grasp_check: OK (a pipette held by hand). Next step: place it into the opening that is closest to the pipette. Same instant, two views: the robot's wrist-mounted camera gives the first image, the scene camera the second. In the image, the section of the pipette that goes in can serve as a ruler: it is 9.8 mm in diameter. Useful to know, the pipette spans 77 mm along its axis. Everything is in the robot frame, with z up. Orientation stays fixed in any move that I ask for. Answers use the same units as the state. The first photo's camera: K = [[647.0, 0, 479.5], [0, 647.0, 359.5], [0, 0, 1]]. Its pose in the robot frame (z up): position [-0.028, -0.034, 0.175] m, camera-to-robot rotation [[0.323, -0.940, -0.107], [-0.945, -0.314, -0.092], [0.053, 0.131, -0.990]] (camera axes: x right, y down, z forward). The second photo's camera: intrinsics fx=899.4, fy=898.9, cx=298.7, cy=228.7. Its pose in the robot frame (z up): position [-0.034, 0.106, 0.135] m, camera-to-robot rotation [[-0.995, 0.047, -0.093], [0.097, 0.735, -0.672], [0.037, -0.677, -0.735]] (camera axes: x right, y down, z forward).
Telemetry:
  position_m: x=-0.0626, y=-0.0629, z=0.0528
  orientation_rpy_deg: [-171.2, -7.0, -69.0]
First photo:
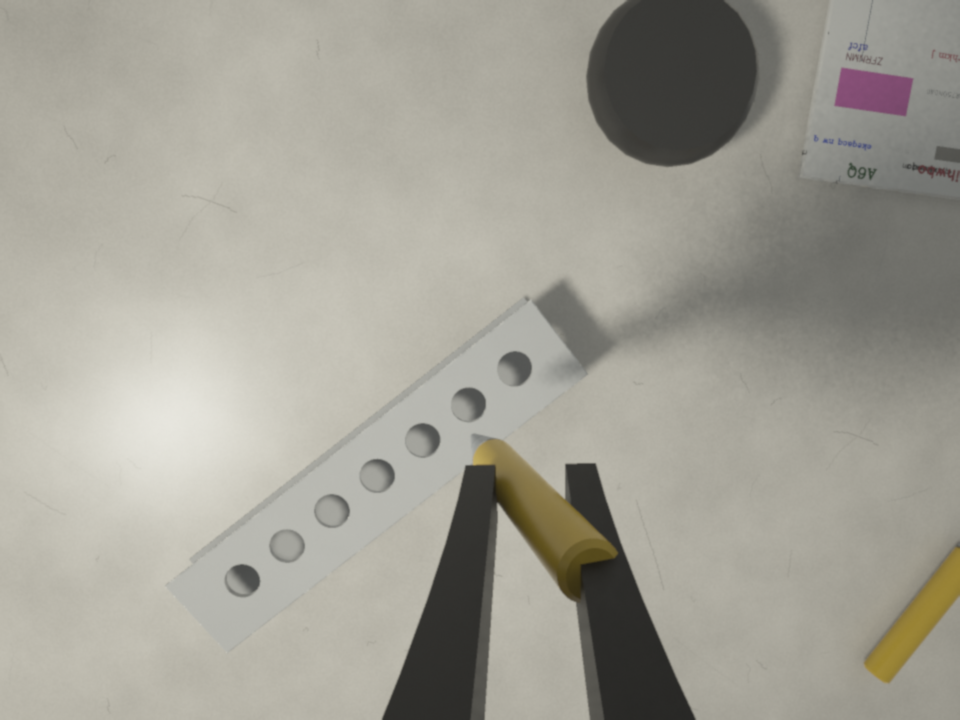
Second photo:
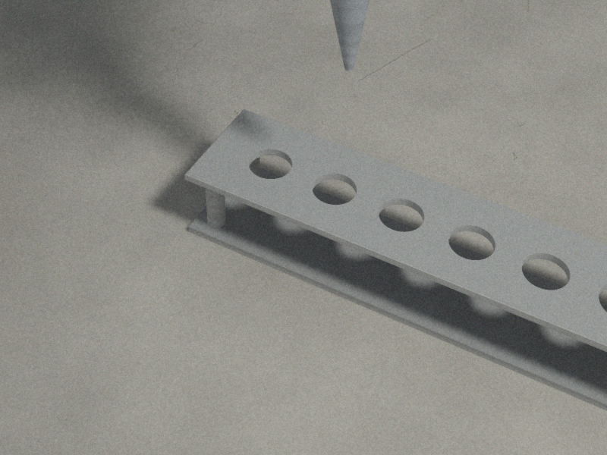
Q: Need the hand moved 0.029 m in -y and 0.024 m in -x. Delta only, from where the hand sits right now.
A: x=-0.0240, y=-0.0290, z=0.0000
